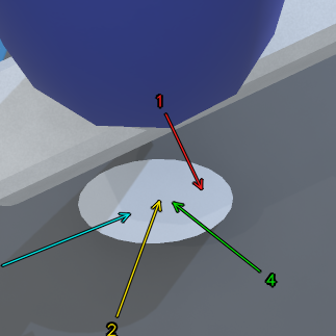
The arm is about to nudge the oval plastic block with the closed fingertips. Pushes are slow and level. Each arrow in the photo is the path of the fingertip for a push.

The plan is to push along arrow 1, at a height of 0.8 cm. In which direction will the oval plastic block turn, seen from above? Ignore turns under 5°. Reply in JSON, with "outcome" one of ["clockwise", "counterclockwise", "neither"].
{"outcome": "clockwise"}

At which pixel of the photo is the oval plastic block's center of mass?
(157, 202)

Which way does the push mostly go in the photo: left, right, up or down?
down

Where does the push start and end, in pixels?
From (165, 114) to (201, 188)
